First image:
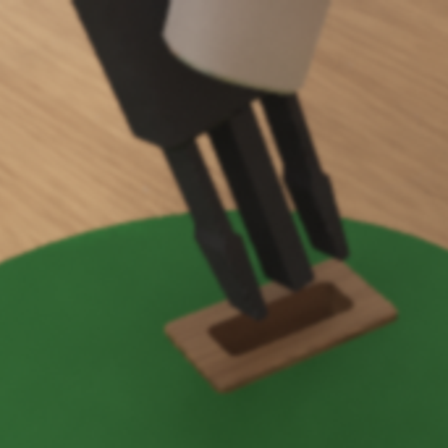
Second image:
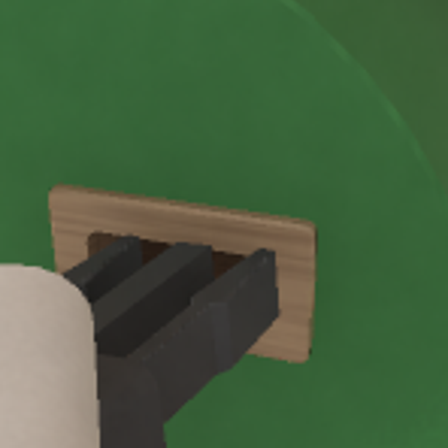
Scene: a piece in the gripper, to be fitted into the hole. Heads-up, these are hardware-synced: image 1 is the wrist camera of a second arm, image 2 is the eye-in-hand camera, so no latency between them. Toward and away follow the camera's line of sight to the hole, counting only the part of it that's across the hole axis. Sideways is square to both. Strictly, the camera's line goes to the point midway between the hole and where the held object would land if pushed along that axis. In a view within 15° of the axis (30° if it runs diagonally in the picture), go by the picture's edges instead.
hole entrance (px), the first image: (281, 317)
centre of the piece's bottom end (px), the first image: (291, 280)
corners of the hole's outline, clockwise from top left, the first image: (202, 328), (327, 278), (358, 306), (232, 359)
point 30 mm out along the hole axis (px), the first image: (252, 125)
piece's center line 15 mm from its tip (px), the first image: (256, 191)
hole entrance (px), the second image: (177, 278)
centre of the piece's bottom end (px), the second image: (199, 275)
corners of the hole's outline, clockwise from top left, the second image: (85, 229), (271, 259), (269, 327), (91, 295)
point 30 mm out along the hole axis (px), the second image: (70, 442)
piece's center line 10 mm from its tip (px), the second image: (153, 312)
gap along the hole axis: 3 mm
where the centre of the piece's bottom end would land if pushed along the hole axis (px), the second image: (209, 260)
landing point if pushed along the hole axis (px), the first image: (293, 298)
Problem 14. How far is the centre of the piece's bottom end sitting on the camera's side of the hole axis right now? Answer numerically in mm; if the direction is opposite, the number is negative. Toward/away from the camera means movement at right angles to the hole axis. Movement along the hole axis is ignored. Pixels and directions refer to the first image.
-5
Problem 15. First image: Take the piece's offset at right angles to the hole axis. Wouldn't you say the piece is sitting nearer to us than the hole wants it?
No
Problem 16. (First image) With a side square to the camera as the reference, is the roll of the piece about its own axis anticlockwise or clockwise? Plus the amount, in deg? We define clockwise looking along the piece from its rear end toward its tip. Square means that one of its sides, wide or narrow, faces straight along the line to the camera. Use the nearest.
27° anticlockwise
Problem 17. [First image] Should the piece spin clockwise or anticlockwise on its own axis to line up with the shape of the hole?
clockwise
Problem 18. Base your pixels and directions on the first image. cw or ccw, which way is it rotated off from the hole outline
ccw
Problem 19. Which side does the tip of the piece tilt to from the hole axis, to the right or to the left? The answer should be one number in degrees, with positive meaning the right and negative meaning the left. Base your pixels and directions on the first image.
12
